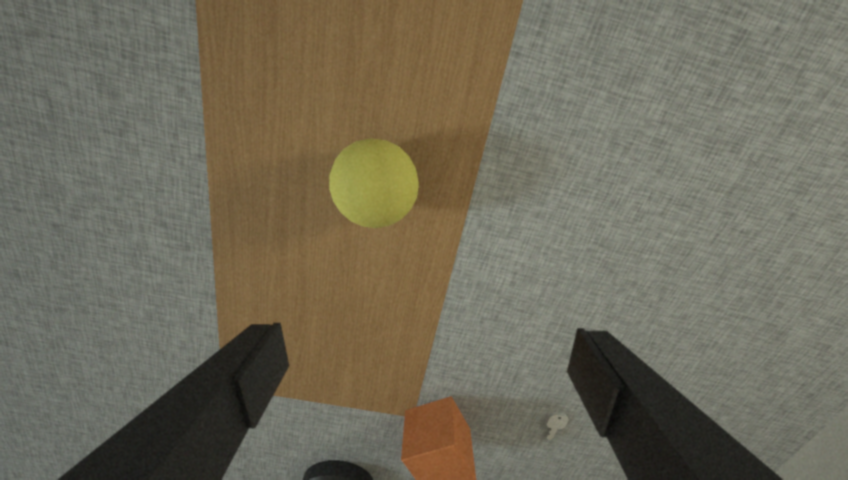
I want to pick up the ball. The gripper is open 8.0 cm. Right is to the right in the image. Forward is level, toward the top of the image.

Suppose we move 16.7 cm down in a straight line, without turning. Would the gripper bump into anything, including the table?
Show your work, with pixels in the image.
Path of the gripper's tip: (427, 347) to (429, 195)
Height above the table: 17.4 cm to 0.7 cm
After 11.6 cm, a finger hits the ball at (363, 204).
Answer: Yes
